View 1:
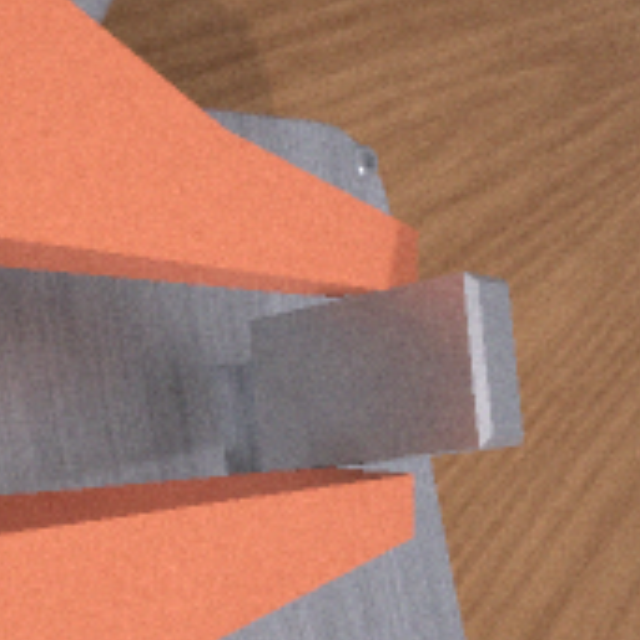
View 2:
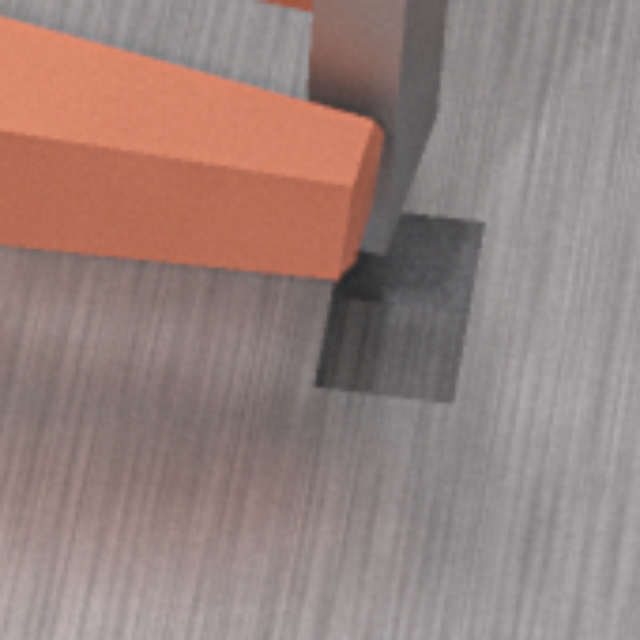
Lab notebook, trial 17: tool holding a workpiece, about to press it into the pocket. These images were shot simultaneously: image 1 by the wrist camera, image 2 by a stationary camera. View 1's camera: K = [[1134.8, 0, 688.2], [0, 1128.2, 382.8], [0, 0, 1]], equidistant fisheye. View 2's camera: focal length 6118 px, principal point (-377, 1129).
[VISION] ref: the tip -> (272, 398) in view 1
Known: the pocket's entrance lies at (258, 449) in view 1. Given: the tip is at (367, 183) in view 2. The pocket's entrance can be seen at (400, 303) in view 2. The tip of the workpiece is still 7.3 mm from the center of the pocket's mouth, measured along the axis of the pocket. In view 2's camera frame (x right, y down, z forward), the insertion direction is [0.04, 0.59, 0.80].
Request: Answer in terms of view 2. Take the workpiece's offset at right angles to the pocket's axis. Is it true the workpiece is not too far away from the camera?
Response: No
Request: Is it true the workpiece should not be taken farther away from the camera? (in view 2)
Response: Yes
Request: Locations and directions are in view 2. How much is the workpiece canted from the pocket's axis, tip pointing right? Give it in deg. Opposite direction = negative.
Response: 0
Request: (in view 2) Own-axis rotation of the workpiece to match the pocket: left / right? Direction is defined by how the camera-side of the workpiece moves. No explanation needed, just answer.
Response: right
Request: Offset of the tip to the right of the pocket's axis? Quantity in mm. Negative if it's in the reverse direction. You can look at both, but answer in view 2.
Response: -3
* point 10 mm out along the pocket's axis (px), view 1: (321, 440)
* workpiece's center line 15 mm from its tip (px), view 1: (378, 379)
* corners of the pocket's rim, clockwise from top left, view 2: (348, 206), (485, 222), (453, 404), (313, 387)
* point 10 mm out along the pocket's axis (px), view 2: (408, 213)
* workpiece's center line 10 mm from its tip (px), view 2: (374, 91)
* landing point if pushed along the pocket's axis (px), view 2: (362, 249)
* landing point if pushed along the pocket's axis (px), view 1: (226, 406)
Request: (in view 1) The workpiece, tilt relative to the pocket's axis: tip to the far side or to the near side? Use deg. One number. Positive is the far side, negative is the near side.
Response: 0
